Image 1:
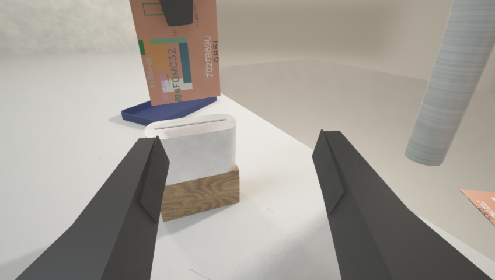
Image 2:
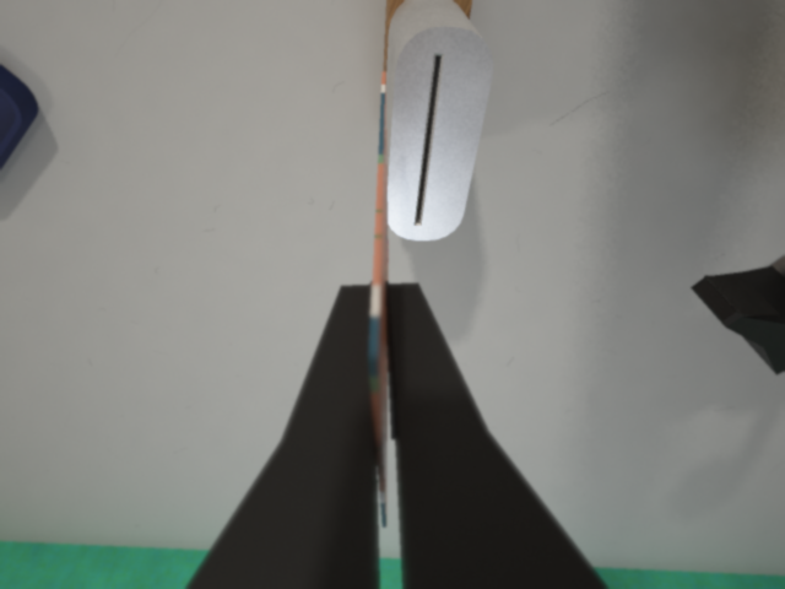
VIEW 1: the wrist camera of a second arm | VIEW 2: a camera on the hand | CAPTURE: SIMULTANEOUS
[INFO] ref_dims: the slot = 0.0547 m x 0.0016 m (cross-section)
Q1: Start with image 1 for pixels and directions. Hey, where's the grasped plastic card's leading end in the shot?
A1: (187, 100)

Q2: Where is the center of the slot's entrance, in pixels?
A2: (192, 123)

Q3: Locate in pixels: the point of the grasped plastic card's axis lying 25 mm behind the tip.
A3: (183, 68)

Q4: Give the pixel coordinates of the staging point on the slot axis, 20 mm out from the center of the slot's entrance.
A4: (189, 100)

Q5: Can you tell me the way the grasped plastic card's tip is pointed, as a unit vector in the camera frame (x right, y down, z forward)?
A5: [-0.01, 0.86, 0.52]

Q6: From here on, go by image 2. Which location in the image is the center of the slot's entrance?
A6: (426, 152)

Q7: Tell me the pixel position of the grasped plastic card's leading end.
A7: (385, 171)

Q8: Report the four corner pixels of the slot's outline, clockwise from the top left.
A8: (435, 59), (441, 59), (420, 222), (415, 222)

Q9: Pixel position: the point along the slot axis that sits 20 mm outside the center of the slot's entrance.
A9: (434, 184)

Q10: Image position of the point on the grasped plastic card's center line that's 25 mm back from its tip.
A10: (384, 223)

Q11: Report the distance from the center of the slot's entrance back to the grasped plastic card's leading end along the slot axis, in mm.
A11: 14

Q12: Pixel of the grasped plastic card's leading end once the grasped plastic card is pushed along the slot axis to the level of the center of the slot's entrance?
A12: (384, 150)

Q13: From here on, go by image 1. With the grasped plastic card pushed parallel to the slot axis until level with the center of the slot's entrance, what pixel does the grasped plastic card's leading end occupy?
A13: (189, 116)

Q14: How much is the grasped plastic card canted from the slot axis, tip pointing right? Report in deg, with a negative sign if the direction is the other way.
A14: 1

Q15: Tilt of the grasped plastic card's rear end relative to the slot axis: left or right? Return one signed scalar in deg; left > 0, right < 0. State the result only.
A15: 1

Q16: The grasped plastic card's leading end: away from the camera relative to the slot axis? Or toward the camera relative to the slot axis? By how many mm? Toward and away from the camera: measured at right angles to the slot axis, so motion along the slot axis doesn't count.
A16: 13 mm away

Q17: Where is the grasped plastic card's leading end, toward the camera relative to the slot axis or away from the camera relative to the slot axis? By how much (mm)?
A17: 13 mm away

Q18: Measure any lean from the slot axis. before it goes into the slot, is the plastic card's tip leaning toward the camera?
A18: yes

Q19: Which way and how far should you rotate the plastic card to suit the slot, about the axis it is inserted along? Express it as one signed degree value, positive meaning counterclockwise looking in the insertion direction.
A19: -4°

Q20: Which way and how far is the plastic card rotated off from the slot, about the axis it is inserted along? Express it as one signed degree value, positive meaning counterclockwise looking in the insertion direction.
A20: +4°
